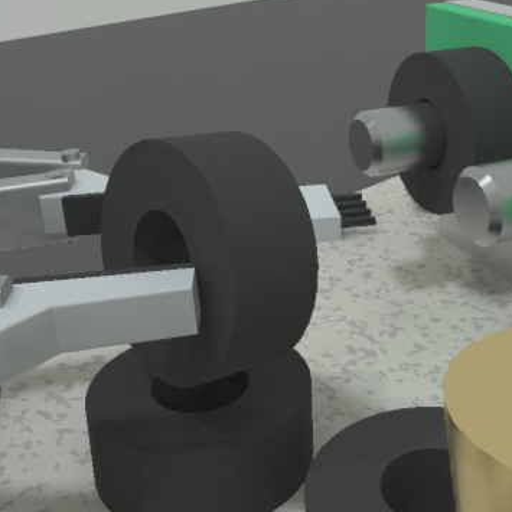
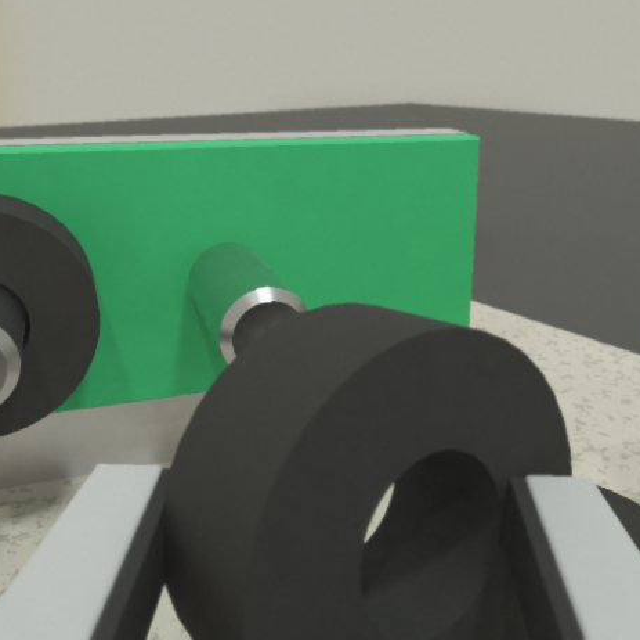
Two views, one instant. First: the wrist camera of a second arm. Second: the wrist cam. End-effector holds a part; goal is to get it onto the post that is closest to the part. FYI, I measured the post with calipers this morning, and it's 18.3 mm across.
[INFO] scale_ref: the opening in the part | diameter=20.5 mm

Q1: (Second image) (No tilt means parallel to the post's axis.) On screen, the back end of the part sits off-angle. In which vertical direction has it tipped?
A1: Up
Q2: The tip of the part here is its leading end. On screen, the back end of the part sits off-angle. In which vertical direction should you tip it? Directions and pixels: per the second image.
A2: Down
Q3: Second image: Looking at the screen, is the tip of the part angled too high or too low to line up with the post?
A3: Too low
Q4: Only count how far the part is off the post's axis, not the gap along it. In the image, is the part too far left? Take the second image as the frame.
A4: Yes
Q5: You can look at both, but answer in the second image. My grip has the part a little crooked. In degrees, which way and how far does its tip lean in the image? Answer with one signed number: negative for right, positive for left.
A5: 16.6°
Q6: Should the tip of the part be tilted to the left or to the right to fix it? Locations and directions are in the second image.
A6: The tip should be tilted to the right.
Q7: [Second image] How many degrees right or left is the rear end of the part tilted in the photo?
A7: 16.6° right.
